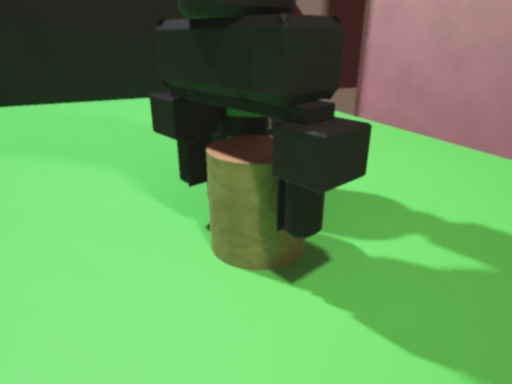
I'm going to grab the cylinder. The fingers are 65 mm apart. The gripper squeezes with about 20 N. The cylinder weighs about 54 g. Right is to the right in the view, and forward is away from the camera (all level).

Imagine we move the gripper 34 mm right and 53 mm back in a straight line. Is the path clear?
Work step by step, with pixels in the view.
Path of the gripper's tip: [240, 201] to [329, 263]
Height above the table: 25 mm to 25 mm
After 13 mm, a finger hits the cylinder at [223, 139].
Answer: No.
